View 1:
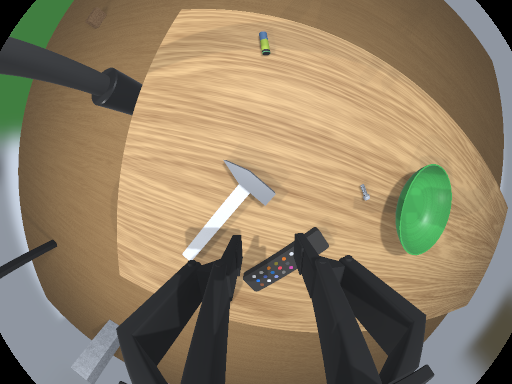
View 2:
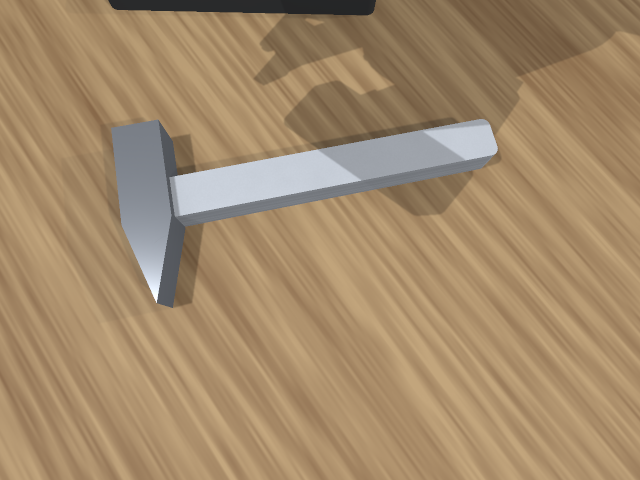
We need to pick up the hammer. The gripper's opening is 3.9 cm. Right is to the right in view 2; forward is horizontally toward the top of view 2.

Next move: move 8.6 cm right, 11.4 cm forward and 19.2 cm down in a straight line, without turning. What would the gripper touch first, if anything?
The remote
